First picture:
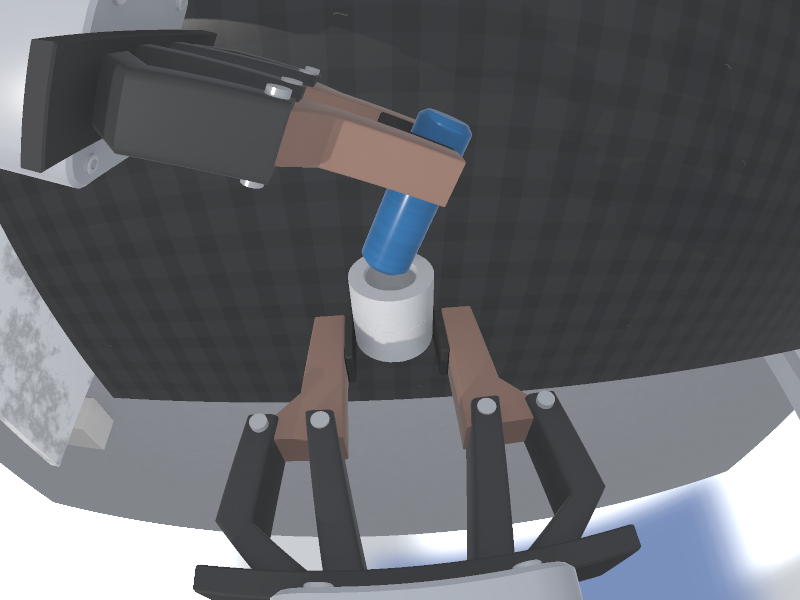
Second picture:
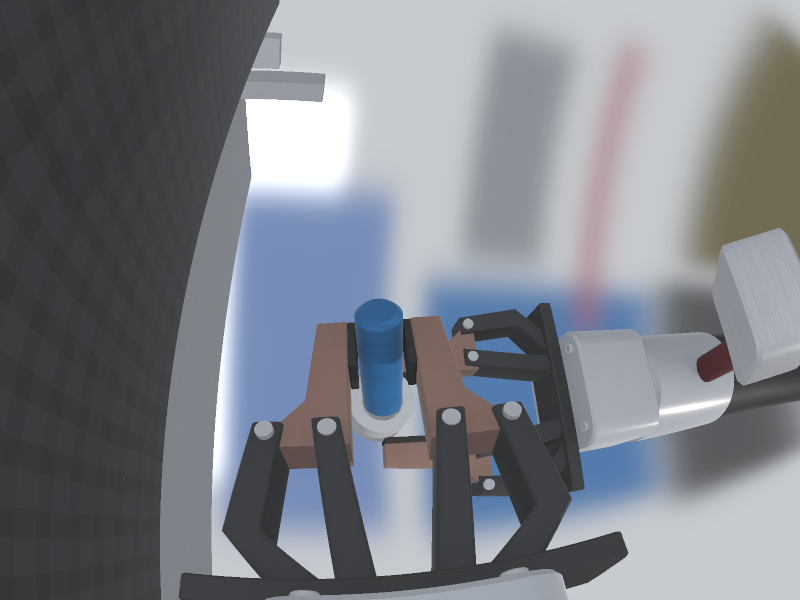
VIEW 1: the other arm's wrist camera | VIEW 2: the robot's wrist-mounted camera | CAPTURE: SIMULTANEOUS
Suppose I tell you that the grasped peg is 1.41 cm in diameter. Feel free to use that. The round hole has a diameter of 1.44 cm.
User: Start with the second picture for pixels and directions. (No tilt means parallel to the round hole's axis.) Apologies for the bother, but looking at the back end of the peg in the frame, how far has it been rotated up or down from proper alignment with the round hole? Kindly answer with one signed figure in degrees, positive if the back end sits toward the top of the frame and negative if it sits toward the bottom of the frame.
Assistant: +23°

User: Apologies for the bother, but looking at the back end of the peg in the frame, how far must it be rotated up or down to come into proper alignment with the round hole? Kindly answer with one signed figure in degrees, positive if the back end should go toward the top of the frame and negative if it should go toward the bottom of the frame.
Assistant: -23°

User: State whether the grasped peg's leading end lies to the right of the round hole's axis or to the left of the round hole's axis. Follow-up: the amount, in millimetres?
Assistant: 0.0 mm

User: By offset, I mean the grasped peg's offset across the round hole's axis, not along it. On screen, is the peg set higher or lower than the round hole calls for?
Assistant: lower

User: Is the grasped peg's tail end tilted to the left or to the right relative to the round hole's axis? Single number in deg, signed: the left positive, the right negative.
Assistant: 7

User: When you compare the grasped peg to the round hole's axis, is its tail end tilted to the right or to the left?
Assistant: Left
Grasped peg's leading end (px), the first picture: (383, 264)
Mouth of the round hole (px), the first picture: (390, 273)
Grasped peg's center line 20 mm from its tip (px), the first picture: (411, 200)
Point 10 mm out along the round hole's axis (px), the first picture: (389, 243)
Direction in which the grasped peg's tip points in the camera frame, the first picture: [-0.37, 0.79, 0.49]
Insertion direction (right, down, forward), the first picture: [0.03, 0.76, 0.65]
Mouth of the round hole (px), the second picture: (382, 400)
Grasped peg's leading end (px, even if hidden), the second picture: (382, 403)
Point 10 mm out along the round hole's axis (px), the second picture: (384, 393)
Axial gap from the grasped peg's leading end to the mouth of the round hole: 3.2 mm
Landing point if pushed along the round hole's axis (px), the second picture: (382, 405)
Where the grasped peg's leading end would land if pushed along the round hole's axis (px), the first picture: (384, 273)
